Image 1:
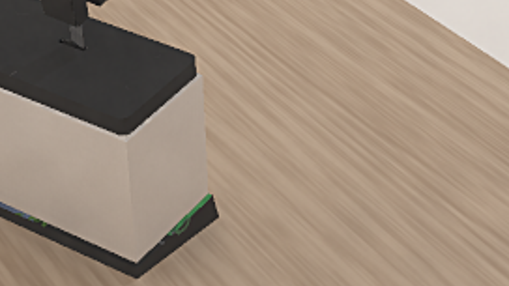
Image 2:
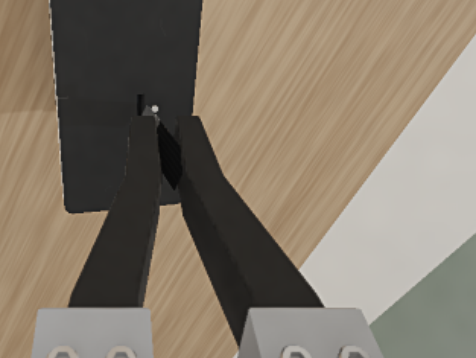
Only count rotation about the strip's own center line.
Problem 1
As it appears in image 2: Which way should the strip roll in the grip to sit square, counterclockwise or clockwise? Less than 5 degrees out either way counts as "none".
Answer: Counterclockwise
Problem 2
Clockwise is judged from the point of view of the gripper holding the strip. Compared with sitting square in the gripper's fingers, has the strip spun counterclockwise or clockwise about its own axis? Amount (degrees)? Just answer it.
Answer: Clockwise, 23 degrees
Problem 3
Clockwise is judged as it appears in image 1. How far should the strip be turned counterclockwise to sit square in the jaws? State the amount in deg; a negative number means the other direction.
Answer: 23
